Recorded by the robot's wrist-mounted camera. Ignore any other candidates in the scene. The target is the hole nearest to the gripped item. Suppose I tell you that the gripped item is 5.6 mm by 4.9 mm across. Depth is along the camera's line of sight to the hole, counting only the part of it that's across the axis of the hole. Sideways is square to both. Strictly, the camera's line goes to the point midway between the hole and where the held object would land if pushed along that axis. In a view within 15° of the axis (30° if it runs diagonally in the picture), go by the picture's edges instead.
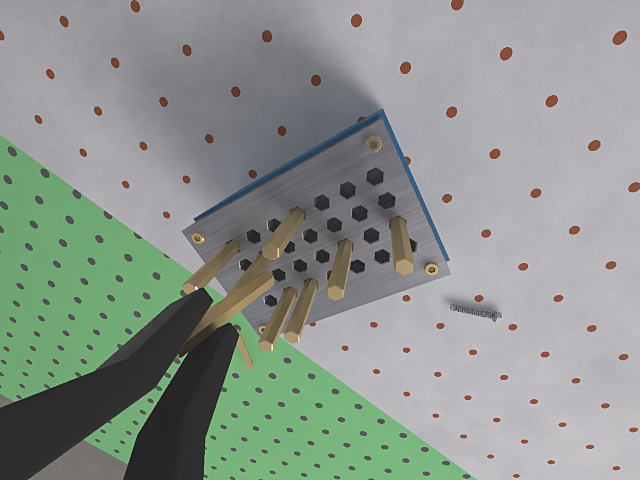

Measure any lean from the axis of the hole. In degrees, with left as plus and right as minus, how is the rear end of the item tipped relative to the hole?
+14°
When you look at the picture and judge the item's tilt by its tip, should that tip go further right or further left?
The tip should go further left.
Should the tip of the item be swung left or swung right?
It should be swung left.
